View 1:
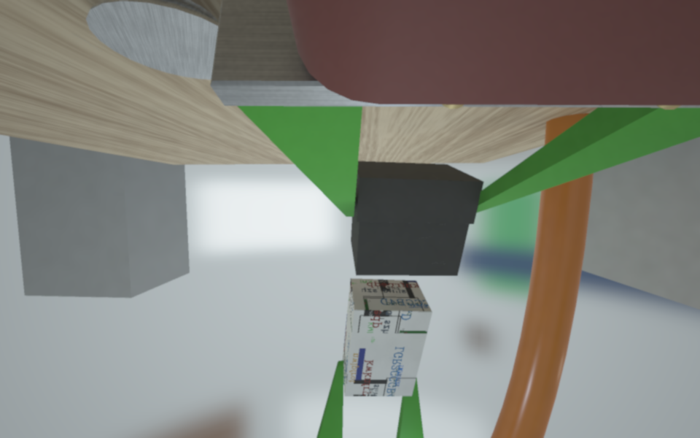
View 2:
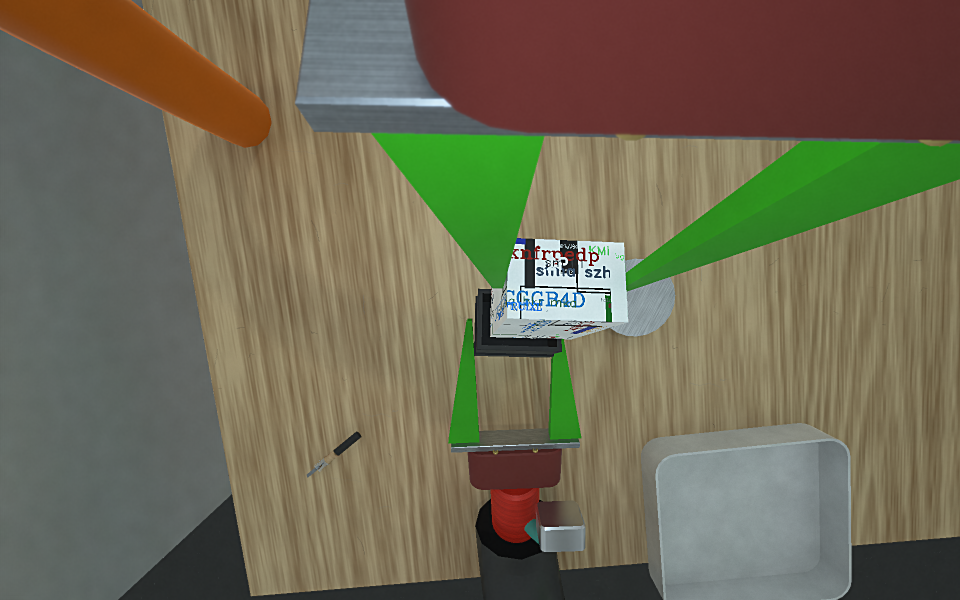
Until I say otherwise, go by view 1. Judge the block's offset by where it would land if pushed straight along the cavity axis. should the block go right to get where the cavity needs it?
yes
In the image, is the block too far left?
Yes
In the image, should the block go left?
No
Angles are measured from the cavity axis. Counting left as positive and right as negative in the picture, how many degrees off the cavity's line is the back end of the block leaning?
2°
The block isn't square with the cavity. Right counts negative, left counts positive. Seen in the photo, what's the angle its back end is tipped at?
2°
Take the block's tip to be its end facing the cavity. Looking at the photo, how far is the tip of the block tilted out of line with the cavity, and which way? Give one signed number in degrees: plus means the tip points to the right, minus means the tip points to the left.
2°
